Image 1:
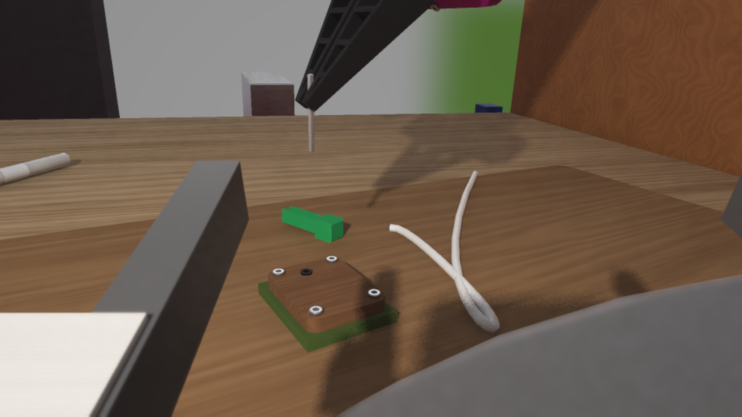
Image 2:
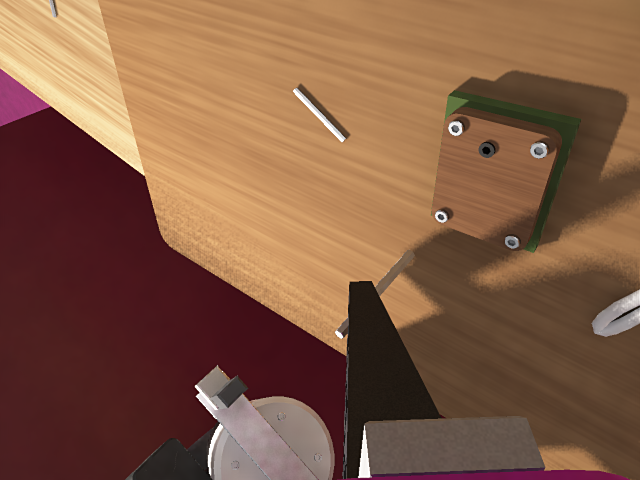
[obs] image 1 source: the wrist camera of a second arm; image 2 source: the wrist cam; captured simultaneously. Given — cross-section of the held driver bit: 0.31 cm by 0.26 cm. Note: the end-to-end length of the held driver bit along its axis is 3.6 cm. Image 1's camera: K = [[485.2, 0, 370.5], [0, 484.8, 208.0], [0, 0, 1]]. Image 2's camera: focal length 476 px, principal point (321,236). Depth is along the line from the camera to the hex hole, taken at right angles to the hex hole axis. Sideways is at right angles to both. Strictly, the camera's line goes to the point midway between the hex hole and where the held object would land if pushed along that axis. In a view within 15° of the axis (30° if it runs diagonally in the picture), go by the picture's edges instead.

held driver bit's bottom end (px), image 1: (311,151)
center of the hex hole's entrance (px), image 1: (306,271)
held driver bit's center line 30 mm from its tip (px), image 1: (310,87)
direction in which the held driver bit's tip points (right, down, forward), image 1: [-0.03, 0.91, 0.42]
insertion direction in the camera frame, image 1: [-0.03, 0.94, 0.34]
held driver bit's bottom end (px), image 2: (410,253)
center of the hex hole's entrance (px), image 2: (486,150)
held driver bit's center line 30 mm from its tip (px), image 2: (352,319)
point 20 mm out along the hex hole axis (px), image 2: (465,174)
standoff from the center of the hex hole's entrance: 64.5 mm
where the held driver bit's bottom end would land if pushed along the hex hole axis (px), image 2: (490,159)
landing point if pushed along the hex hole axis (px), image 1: (312,272)
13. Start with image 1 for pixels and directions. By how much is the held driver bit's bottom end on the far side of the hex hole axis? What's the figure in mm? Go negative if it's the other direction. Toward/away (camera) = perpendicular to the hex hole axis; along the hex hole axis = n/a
-2.0
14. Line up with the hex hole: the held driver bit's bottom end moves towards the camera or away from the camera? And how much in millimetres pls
away, 2.0 mm
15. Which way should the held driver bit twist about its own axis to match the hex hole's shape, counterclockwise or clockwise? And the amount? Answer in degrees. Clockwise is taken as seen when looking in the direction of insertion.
Unclear from this view: somewhere between 25° clockwise and 8° counterclockwise. A closer look or another angle would help.
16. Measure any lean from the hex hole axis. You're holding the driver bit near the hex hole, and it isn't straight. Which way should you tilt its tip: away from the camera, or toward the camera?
toward
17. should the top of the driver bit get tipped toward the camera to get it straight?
no
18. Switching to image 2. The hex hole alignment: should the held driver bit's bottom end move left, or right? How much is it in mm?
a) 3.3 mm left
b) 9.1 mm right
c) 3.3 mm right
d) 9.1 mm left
a
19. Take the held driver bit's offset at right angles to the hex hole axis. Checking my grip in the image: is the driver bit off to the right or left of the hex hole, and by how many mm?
Right, 3.3 mm
